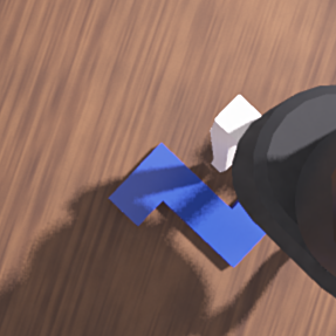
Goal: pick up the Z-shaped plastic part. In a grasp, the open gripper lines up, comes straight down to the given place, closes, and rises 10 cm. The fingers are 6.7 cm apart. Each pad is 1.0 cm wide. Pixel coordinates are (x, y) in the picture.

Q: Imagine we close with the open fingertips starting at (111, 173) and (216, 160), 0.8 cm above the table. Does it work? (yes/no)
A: no
